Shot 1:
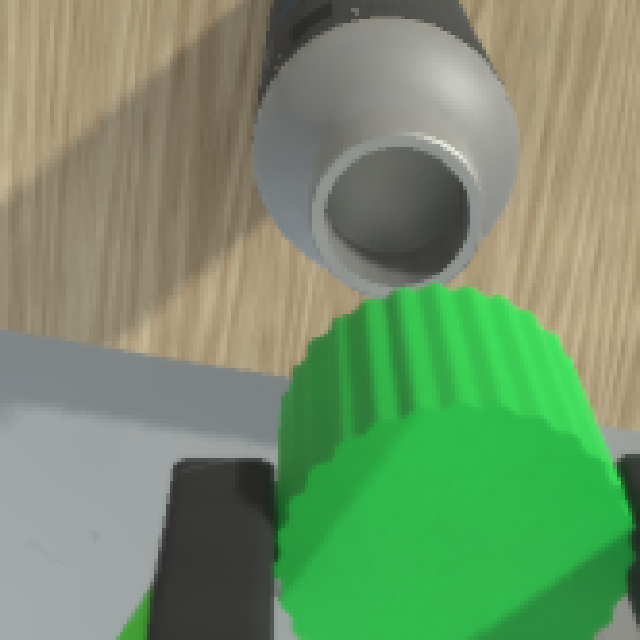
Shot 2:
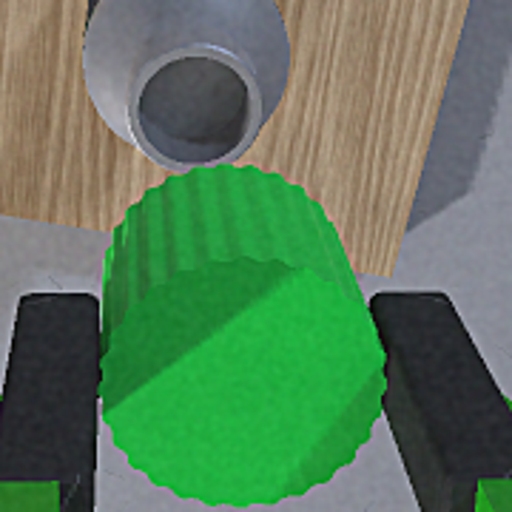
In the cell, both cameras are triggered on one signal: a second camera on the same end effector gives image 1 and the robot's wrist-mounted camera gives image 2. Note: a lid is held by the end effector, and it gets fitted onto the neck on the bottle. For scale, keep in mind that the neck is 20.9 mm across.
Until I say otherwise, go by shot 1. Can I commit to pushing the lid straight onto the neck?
Yes. It's lined up and straight, so push it straight on.
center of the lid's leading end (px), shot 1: (432, 427)
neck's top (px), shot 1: (397, 218)
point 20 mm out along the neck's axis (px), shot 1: (408, 281)
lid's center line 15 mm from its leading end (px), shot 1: (448, 520)
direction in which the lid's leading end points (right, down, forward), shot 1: [-0.01, -0.32, 0.95]
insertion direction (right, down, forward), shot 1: [-0.01, -0.32, 0.95]
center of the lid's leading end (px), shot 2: (223, 275)
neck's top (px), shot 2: (195, 111)
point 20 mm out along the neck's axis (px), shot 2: (203, 161)
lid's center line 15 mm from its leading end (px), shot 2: (236, 350)
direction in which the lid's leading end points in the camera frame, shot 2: [-0.01, -0.32, 0.95]
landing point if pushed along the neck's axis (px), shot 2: (195, 110)
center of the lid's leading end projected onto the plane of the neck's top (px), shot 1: (397, 218)
